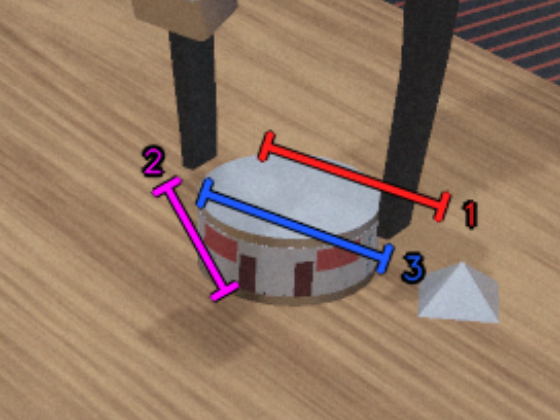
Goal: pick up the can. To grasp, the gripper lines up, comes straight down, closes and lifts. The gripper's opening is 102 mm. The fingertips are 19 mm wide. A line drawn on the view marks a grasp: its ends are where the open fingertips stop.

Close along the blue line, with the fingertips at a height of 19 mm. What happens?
It's held firmly, and lifts cleanly.
